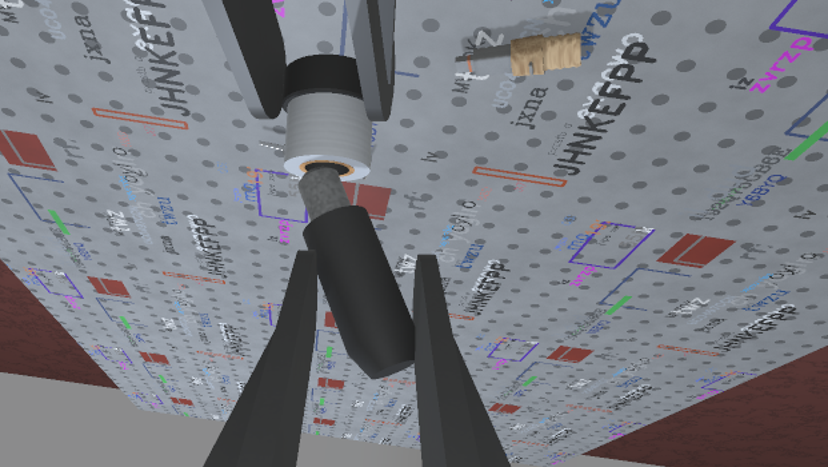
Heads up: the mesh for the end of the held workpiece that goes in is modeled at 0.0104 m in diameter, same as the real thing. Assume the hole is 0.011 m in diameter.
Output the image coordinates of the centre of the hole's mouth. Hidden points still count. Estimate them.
(326, 169)
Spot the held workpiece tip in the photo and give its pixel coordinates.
(315, 174)
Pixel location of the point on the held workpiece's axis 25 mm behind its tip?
(351, 264)
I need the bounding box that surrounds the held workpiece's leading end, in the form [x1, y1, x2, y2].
[301, 166, 329, 183]
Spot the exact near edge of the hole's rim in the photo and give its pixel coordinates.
(327, 162)
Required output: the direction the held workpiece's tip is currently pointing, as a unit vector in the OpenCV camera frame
[-0.35, -0.89, 0.30]
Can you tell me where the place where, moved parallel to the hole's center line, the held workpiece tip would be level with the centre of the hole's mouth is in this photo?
(316, 168)
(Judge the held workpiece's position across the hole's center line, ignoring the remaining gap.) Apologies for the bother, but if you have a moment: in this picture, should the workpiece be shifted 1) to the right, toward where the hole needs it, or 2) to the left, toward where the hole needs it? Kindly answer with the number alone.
1
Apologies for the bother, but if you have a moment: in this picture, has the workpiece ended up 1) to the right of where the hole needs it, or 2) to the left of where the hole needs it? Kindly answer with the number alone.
2
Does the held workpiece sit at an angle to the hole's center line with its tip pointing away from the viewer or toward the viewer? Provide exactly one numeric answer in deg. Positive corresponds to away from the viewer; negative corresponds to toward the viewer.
13.1
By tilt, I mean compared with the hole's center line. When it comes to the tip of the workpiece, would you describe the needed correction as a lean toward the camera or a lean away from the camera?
Toward
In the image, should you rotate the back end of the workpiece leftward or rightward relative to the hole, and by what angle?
Leftward, 22.5°
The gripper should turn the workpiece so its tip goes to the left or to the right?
So the tip goes to the right.
